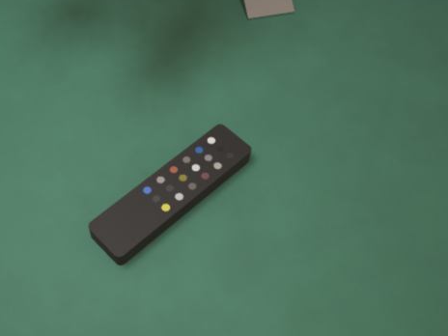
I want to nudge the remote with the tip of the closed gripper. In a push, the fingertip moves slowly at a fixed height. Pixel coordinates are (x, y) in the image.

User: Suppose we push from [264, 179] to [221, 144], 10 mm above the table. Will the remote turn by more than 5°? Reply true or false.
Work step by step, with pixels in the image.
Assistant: In the image, it goes mostly left.
The center of mass is at [173, 190].
The push's line passes above the center of mass.
Pushing left, above the center of mass, turns it counterclockwise.
Answer: true
